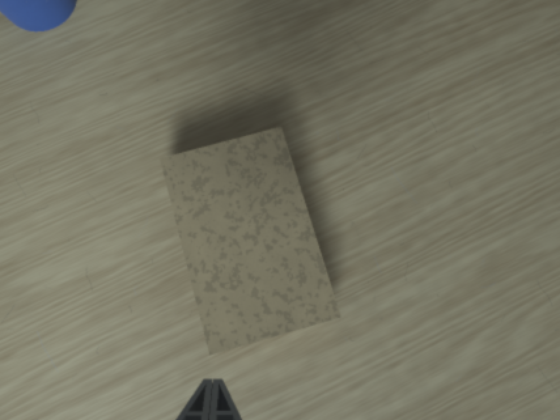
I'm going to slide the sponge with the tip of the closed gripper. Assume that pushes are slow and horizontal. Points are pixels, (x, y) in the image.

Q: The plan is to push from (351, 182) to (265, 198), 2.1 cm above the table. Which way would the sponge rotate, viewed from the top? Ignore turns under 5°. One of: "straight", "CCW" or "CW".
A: CCW
